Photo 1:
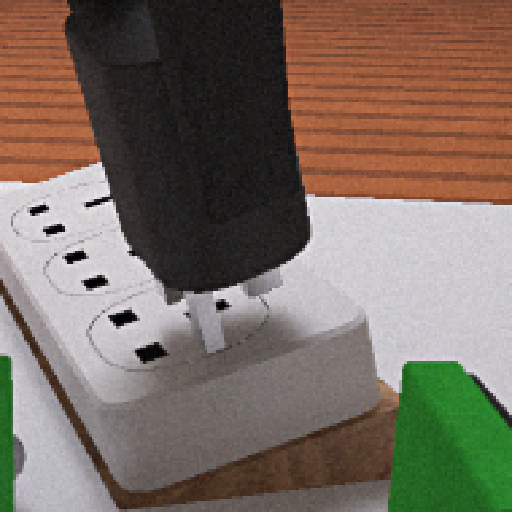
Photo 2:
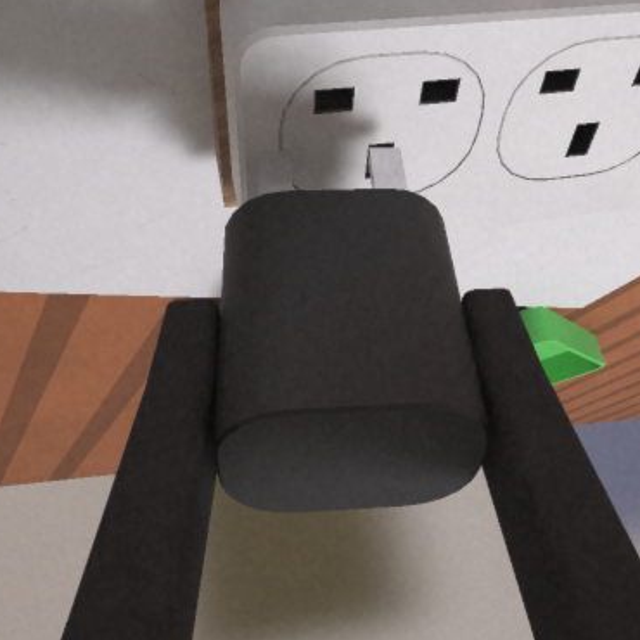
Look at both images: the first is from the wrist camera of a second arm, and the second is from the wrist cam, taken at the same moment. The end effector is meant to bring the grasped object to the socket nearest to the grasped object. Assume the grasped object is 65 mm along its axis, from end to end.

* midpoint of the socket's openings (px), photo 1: (176, 320)
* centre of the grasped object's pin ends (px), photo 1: (231, 303)
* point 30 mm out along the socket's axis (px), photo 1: (144, 195)
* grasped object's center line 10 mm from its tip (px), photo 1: (221, 264)
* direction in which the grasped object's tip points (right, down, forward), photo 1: [0.25, 0.78, 0.58]
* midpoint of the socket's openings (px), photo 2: (382, 133)
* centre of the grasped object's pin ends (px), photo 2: (330, 191)
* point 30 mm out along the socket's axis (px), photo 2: (423, 237)
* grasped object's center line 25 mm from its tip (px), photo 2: (337, 277)
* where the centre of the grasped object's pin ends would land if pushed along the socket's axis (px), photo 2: (325, 175)
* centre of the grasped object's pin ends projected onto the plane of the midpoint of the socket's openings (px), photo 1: (236, 324)

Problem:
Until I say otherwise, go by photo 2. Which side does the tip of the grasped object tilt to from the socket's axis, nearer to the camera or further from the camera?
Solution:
further

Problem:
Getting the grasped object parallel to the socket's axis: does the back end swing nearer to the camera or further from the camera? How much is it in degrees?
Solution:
6° further

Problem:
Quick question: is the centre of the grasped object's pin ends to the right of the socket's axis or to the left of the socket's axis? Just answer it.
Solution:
left

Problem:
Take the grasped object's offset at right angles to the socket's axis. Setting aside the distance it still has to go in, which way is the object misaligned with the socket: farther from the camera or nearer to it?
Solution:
Farther

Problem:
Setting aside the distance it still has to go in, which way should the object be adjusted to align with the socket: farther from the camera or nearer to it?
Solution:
Nearer

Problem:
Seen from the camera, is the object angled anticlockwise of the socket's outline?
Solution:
Yes

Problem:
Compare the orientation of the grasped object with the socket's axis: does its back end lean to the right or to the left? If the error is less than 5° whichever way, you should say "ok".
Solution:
left

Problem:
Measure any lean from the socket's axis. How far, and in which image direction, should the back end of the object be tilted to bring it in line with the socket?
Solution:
8° to the right

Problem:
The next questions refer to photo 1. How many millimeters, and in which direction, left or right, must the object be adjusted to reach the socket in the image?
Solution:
12 mm, left

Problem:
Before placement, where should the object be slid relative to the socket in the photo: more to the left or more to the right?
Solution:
It should be slid more to the left.
